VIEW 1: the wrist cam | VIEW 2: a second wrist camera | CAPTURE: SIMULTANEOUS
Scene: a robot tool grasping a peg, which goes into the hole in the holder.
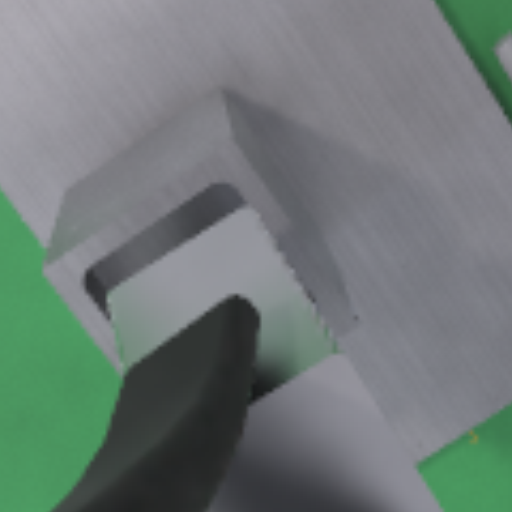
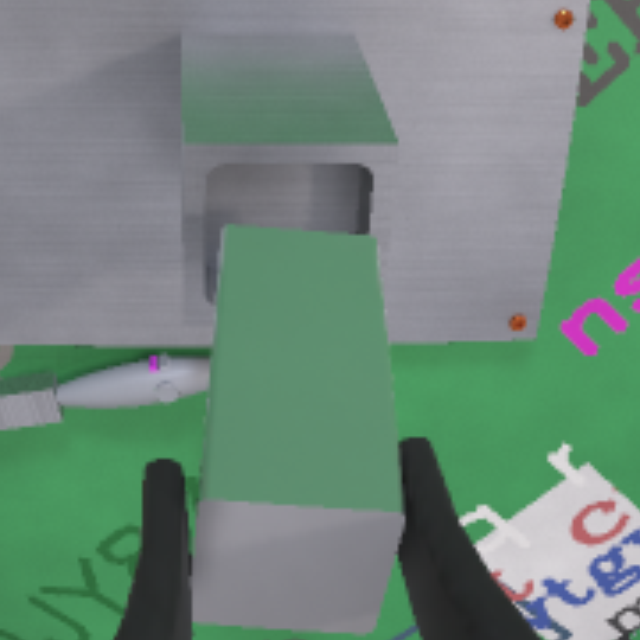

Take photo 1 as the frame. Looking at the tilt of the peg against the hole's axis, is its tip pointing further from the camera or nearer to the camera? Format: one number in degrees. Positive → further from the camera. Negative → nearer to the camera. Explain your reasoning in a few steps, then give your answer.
Tip at (220, 316)
50 mm back along its center line: (288, 473)
If it were straight, that would be at (238, 467)
The difference has a component of 12.9 px further from the camera
At about 8.46 px/mm, that's 12.9 / 8.46 = 1.5 mm
Its tail end leans asin(1.5 / 50) = 2° that way, so its tip points nearer to the camera
=> -2
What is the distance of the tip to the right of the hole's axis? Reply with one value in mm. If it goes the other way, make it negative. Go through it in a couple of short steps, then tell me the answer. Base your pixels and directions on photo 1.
Tip at (220, 316), hole at (202, 298)
Gap along the axis ≈ 12.7 mm
Pushed straight in, it lands at (217, 289)
Its miss has a component of 15.7 px to the right
Scale that way ≈ 6.71 px/mm
Offset = 15.7 / 6.71 = 2.3 mm
=> 2.3
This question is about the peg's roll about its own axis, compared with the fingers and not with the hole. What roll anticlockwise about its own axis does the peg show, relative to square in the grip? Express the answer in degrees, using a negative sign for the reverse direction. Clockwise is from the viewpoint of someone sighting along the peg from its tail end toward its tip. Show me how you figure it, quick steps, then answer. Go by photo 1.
Across its tip, its midline runs from (149, 361) to (292, 271)
Square in the fingers, that would run from (155, 369) to (286, 263)
So it's rolled about 7° clockwise
=> -7
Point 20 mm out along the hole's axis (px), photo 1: (206, 343)
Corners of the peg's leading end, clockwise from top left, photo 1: (103, 294), (249, 202), (333, 336), (193, 424)
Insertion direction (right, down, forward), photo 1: [-0.10, -0.31, 0.95]
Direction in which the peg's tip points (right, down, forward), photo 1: [-0.21, -0.32, 0.92]
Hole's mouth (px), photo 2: (287, 238)
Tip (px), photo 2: (292, 292)
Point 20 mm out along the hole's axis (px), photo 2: (298, 304)
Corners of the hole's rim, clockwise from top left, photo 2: (205, 164), (374, 163), (362, 305), (204, 307)
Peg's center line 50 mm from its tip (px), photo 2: (291, 536)
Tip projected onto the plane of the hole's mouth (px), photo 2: (285, 251)
